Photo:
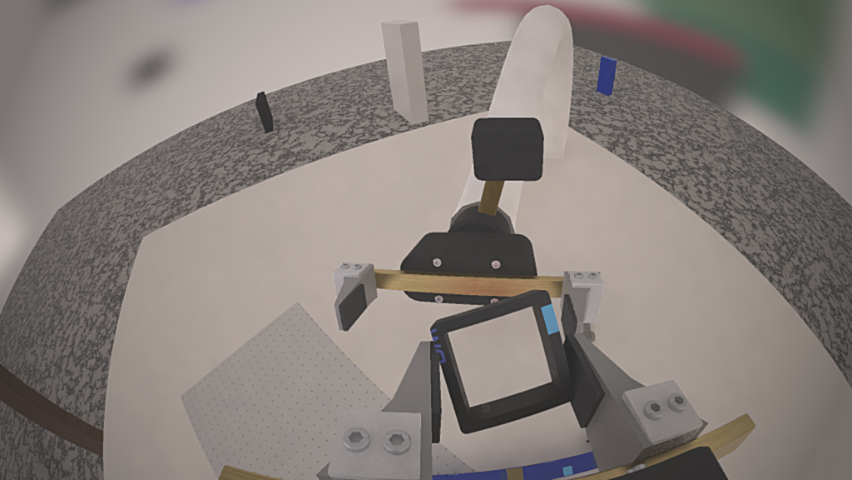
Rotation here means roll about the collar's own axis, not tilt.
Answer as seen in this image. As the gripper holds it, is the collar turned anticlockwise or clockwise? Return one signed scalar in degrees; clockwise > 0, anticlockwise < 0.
-16.4

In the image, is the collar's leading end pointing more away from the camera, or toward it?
away
